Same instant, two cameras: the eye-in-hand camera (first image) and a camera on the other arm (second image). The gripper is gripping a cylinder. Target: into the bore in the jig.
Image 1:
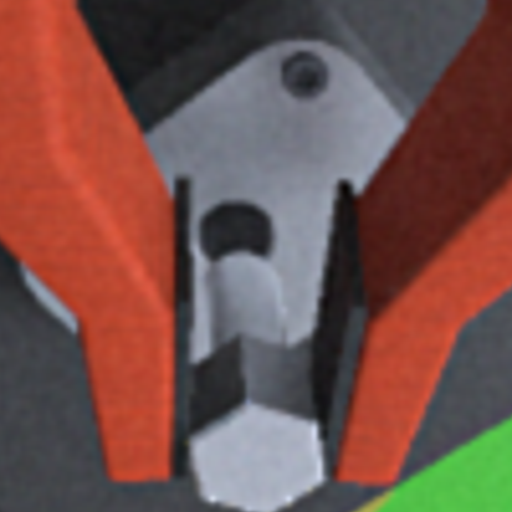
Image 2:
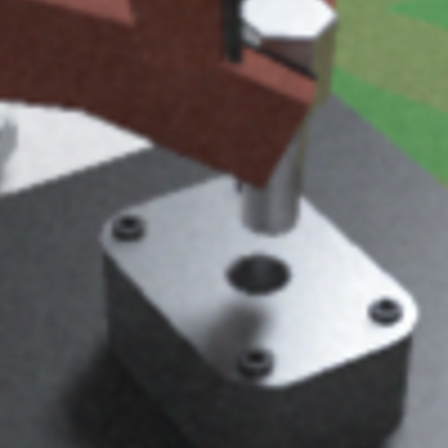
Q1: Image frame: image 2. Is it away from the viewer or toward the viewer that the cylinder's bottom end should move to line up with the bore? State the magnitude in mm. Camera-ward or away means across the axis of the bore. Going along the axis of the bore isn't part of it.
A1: 0 mm

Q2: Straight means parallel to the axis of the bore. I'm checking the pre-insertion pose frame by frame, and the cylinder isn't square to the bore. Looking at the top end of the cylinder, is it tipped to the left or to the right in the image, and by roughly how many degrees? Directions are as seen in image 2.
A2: To the right, about 2.8°

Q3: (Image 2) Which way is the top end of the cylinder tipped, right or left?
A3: It's tipped right.

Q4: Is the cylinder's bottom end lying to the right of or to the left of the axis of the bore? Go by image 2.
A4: Right

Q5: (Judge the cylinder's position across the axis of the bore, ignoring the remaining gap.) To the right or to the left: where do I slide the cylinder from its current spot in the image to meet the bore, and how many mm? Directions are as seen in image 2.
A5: To the left, 1 mm
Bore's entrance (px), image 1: [234, 237]
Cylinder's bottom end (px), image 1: [240, 286]
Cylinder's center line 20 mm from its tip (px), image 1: [249, 381]
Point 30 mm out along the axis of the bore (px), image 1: [247, 359]
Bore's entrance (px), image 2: [258, 274]
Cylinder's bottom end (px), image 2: [269, 218]
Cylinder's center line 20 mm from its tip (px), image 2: [278, 104]
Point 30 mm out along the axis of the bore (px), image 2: [261, 106]
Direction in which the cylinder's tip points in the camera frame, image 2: [-0.07, 0.68, 0.73]
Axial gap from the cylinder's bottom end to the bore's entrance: 11 mm
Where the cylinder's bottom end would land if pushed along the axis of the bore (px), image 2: [267, 274]
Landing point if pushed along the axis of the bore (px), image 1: [236, 247]

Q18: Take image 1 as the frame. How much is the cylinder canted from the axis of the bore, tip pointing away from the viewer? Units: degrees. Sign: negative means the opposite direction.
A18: -2.8
